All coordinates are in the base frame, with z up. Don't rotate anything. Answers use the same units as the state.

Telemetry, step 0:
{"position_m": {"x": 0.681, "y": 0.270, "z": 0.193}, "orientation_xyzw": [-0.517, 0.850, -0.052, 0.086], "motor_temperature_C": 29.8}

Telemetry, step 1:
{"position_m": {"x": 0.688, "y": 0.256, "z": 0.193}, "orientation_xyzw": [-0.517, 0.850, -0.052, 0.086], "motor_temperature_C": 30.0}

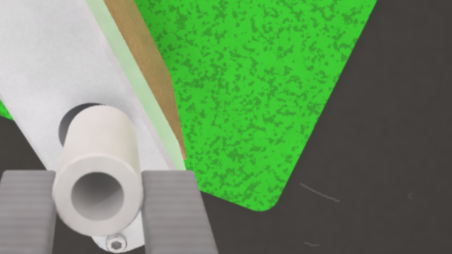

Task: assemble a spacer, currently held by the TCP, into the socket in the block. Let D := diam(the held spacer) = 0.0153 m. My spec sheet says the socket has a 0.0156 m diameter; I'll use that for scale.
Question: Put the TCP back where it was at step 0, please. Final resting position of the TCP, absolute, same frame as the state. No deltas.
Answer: {"x": 0.681, "y": 0.270, "z": 0.193}
